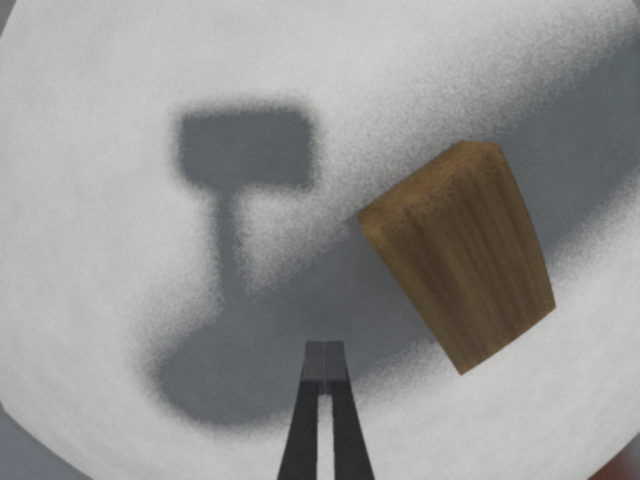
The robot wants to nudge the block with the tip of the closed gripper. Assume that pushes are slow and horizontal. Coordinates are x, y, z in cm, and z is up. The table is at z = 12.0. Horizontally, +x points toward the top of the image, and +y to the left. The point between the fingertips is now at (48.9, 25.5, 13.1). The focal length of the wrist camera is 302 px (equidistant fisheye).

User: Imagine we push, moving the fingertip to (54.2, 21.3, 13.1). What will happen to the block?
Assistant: It slides, and turns clockwise by about 25° (seen from above).
